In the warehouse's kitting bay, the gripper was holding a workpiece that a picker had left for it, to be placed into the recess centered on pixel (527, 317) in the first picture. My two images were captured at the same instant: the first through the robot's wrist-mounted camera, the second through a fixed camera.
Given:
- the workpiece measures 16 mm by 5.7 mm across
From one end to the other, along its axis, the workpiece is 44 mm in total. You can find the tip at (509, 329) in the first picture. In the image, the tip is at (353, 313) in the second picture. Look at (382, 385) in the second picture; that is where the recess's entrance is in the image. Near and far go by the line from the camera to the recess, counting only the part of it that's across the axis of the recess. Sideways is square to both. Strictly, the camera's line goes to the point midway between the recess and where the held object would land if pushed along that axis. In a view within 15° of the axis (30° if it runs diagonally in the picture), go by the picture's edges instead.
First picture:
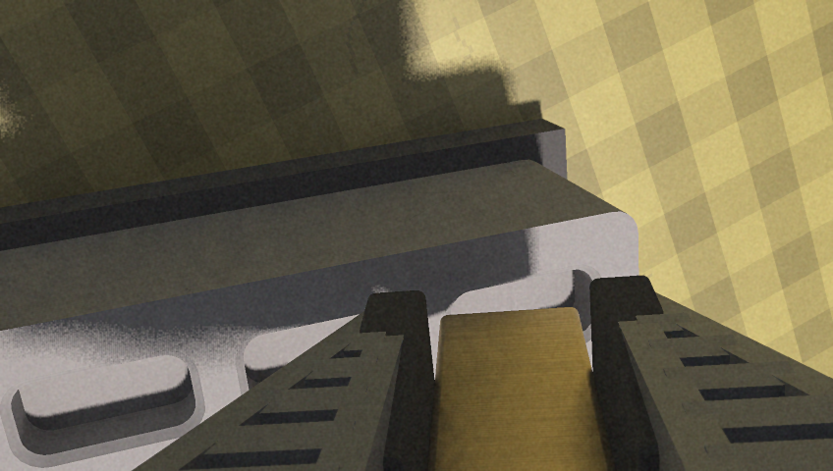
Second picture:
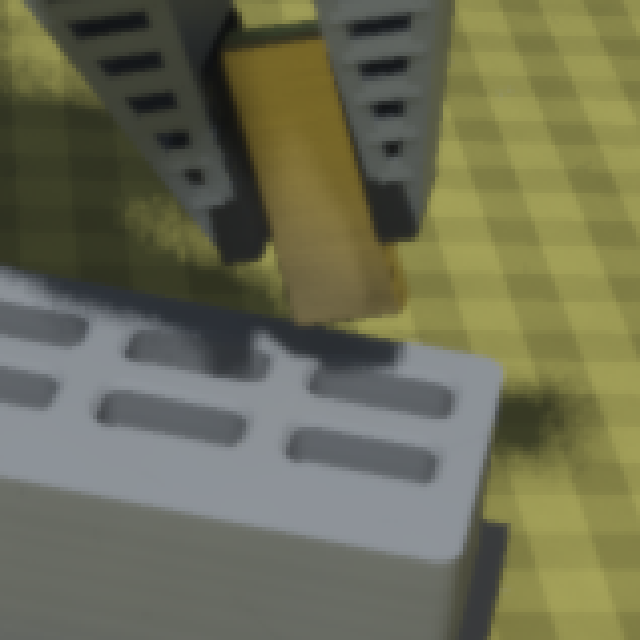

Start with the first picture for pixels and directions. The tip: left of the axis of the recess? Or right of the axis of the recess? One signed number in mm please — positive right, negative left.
-2.6

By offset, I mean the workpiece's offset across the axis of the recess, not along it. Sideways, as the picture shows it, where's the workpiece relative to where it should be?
Too far left

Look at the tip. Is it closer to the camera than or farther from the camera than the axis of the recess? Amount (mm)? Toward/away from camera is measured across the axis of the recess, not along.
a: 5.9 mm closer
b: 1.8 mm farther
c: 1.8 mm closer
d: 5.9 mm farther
a

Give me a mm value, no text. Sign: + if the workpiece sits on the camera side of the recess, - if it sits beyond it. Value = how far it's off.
5.9

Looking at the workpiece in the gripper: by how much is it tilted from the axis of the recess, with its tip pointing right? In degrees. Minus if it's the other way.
+16

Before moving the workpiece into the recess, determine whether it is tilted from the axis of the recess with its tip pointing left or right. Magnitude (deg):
16° right

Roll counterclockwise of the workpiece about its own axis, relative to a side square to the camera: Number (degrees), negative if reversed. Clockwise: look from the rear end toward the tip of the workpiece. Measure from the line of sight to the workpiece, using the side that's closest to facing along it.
0
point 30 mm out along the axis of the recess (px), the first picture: (647, 435)
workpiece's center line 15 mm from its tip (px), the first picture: (514, 396)
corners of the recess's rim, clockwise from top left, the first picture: (451, 298), (596, 268), (598, 334), (457, 366)
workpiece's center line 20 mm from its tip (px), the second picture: (318, 186)
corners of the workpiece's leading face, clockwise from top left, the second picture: (307, 313), (404, 300), (400, 314), (302, 327)
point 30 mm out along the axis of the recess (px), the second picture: (407, 195)
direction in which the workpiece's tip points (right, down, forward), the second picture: [0.23, 0.93, 0.30]
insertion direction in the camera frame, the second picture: [-0.11, 0.93, 0.35]
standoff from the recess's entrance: 8.4 mm
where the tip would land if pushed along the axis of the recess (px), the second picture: (346, 365)
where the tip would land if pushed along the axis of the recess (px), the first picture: (484, 302)
